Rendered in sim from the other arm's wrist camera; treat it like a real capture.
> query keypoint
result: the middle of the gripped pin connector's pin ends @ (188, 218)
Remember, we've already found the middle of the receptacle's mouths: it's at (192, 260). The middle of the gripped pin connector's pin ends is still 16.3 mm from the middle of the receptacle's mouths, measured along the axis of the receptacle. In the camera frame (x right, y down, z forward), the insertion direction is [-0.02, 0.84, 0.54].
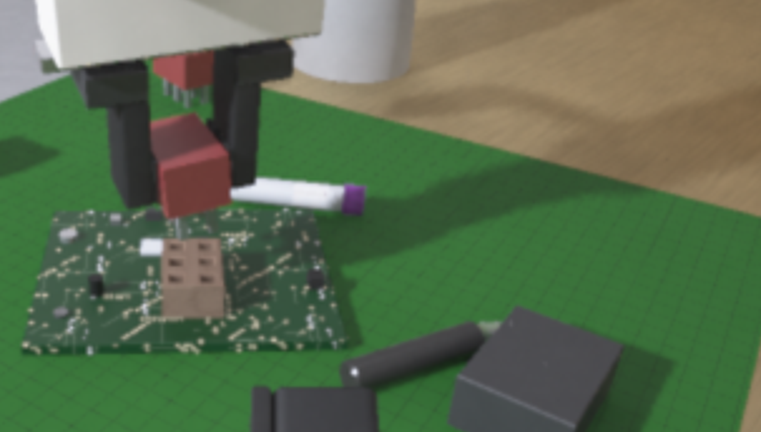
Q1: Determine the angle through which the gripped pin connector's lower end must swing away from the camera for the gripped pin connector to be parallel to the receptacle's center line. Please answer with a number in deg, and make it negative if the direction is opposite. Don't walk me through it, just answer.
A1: -4
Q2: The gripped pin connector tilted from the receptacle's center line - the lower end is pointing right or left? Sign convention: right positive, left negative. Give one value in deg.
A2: 5
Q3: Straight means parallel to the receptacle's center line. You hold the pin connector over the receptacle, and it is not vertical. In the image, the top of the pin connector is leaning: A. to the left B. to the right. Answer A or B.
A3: A
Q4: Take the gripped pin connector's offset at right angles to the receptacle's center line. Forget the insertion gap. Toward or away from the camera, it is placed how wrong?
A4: Too far away from the camera
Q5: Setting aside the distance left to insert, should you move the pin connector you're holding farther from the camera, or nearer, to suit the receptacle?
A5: Nearer
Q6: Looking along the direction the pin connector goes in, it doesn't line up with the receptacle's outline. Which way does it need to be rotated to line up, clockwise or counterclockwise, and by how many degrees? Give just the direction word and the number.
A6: clockwise 18
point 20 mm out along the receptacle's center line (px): (192, 217)
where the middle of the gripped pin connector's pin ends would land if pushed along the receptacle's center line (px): (188, 253)
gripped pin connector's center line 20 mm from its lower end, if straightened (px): (187, 173)
